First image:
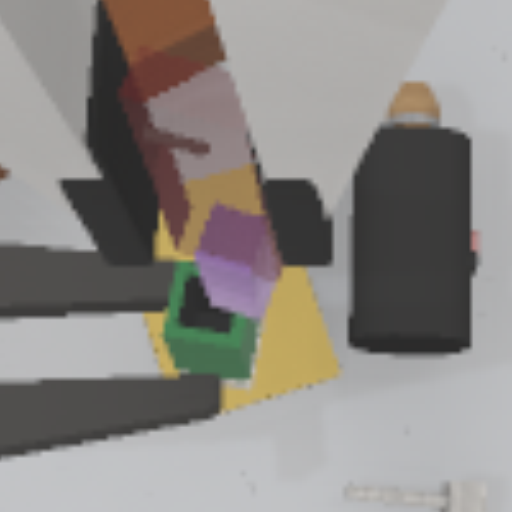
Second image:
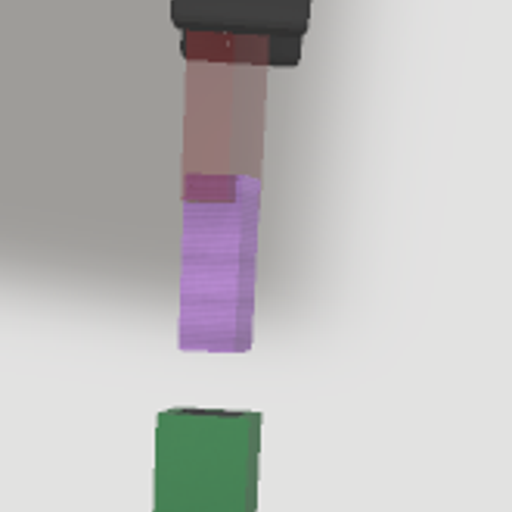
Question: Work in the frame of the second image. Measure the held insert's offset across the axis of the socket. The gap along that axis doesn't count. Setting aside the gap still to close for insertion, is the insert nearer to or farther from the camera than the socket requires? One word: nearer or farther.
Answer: farther

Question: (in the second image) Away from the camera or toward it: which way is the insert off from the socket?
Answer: away

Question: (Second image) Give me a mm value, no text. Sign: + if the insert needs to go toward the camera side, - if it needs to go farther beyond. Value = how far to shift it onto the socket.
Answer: 5.3
